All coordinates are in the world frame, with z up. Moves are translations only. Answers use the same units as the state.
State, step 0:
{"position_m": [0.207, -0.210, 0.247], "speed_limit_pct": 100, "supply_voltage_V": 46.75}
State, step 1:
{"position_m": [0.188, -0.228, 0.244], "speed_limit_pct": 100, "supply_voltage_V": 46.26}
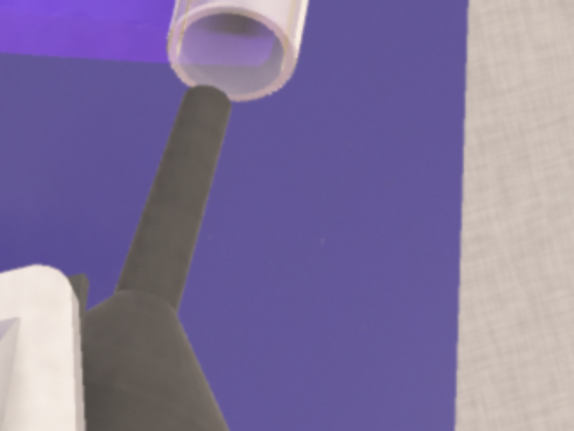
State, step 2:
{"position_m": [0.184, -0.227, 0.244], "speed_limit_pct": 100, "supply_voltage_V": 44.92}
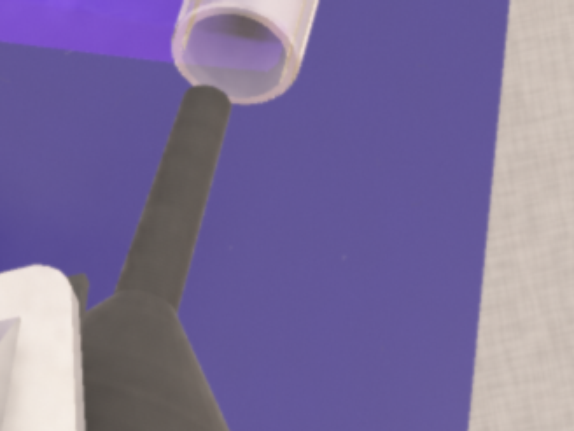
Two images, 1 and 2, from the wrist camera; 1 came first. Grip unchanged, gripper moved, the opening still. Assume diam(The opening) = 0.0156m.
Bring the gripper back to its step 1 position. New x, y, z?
[0.188, -0.228, 0.244]
